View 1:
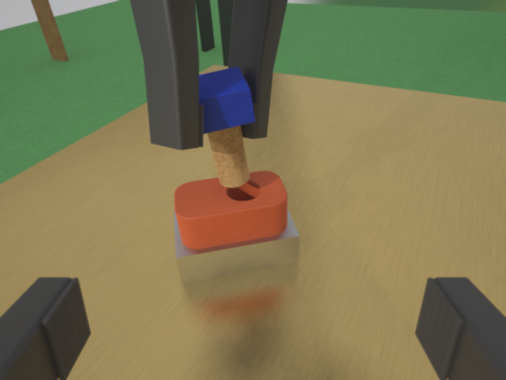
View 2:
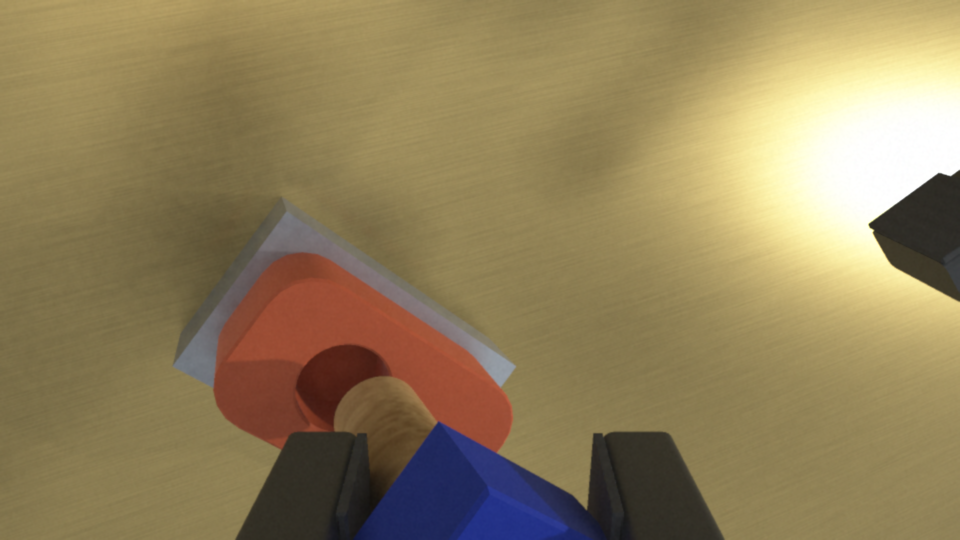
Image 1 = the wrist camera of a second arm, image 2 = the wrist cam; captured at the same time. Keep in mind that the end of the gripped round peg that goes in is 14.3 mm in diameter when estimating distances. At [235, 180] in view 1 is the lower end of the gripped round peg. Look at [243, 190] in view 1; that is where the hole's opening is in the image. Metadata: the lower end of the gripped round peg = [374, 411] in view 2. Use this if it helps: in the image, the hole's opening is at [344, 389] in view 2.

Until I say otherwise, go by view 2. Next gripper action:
Tilt the gripped round peg's back end 5° left and 4° to the near side, pivoting on its tip. Move the gripped round peg 3 mm left and 2 mm to the near side. Then push it straight in.
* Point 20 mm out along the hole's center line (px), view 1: [240, 154]
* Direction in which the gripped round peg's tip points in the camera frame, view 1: [0.15, 0.77, 0.63]
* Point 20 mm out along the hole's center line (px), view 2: [363, 446]
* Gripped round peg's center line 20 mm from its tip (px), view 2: [414, 477]
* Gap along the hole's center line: 7 mm
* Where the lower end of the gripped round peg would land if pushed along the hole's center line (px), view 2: [367, 393]
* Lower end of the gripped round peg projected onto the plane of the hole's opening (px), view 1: [236, 193]
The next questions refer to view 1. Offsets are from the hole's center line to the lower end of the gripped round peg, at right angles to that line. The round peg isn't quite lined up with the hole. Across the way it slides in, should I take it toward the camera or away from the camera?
away
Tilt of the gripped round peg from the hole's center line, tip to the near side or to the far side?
Far side
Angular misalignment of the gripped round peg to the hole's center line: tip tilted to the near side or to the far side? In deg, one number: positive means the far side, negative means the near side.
2
